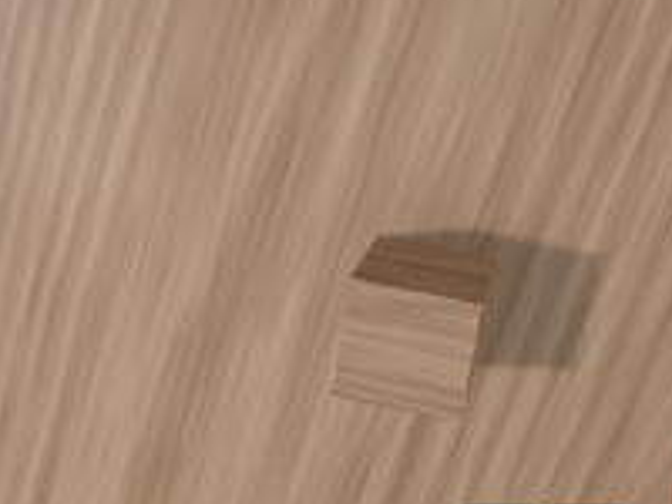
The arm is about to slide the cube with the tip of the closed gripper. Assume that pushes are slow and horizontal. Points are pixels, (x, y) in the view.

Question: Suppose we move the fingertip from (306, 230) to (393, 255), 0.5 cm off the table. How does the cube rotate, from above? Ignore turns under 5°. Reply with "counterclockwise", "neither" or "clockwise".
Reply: clockwise
